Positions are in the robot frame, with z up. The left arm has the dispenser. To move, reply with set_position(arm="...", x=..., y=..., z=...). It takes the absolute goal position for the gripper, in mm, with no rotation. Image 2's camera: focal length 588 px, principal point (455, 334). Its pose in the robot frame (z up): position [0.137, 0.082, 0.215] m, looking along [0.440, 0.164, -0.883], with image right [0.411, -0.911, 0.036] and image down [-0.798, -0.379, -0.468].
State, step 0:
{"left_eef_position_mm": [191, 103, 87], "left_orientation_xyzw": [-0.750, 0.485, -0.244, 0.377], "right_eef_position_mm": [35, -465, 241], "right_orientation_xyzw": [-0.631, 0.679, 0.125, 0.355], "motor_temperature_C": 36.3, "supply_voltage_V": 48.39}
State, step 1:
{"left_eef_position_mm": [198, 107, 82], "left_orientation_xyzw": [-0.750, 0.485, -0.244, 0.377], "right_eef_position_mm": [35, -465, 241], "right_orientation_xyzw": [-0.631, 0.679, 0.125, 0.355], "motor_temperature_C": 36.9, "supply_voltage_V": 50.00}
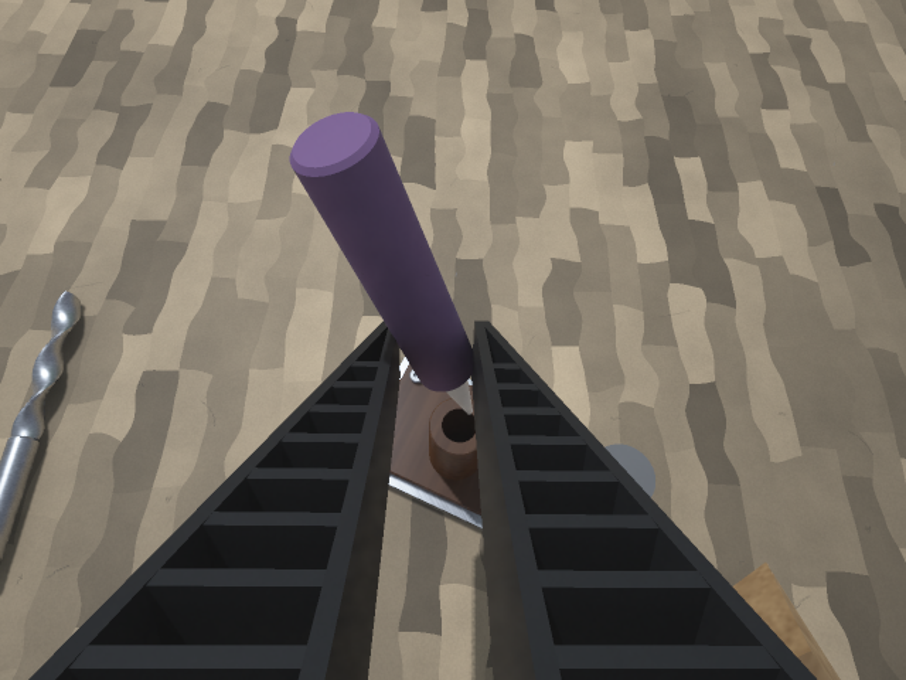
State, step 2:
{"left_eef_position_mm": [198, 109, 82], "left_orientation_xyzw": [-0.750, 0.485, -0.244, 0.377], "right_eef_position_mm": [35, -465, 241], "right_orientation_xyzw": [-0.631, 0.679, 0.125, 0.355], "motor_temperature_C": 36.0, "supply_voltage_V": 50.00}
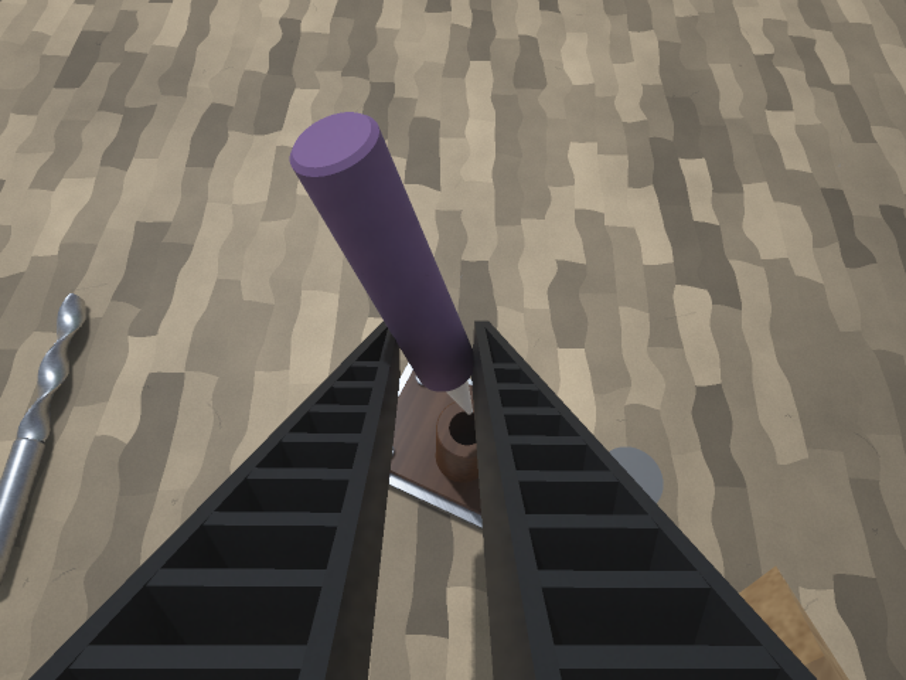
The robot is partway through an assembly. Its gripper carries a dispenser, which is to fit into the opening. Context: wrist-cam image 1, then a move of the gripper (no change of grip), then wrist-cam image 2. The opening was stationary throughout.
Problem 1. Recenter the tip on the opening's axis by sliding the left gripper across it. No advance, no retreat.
set_position(arm="left", x=198, y=109, z=82)
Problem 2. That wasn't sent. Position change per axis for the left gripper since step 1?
[0, 2, 0]
